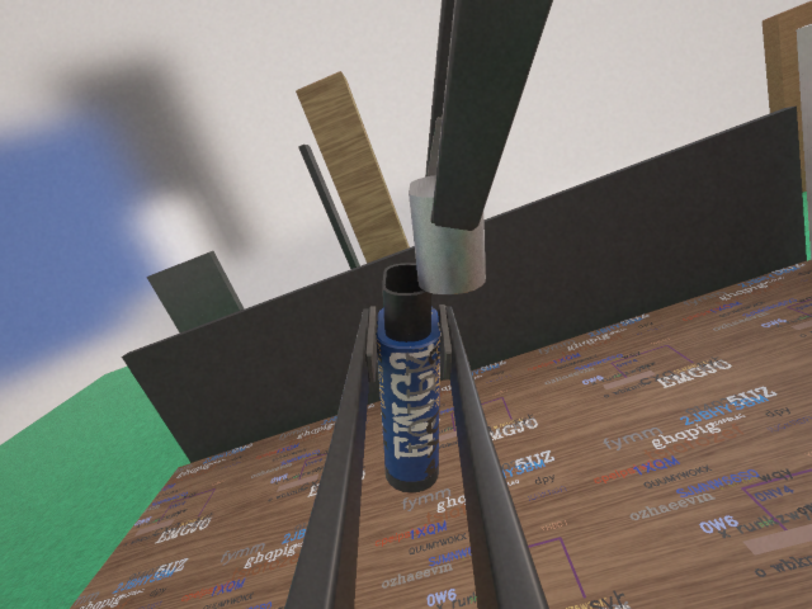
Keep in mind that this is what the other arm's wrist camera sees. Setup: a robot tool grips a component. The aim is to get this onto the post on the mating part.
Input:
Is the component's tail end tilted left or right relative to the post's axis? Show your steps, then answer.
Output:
Leading end at [450, 273]
10 mm back along its center line: [448, 246]
If it were straight, that would be at [451, 246]
The difference has a component of 2.6 px left
At about 2.98 px/mm, that's 2.6 / 2.98 = 0.9 mm
Its tail end leans asin(0.9 / 10) = 5° that way, so its leading end points right
Final answer: Left
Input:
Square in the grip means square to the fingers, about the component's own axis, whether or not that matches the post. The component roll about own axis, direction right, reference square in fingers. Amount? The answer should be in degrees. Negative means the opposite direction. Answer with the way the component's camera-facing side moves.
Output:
-3
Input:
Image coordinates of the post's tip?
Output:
[406, 277]
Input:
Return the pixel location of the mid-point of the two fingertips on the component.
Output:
[446, 209]
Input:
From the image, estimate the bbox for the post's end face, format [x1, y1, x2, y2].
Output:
[382, 263, 431, 295]
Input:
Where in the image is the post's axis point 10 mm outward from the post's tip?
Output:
[405, 250]
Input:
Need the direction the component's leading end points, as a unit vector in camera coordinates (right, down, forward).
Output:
[0.11, 0.88, 0.45]
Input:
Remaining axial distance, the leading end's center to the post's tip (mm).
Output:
1.1 mm
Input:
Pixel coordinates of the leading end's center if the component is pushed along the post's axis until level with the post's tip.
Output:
[450, 276]
